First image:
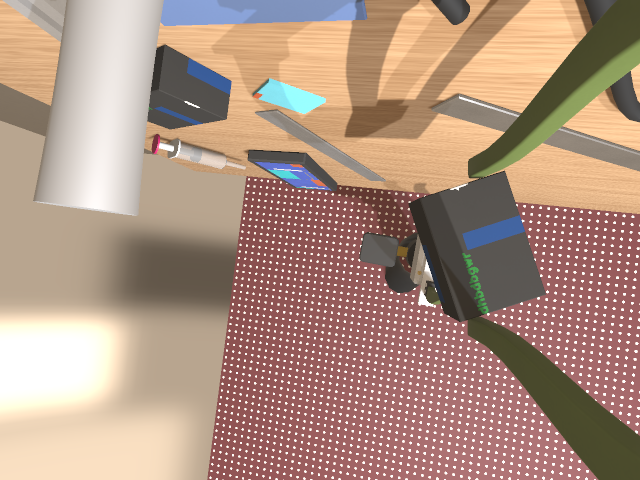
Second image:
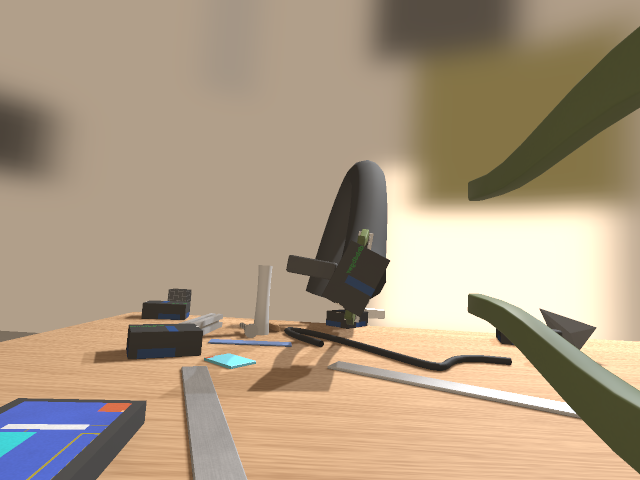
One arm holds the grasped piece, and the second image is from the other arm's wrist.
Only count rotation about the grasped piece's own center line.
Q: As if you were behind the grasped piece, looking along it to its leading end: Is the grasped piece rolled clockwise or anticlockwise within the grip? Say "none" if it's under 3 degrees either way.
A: Anticlockwise
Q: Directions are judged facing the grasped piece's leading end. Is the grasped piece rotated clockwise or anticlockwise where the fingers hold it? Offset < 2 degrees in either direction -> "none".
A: Clockwise
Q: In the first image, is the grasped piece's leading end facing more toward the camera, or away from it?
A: Away
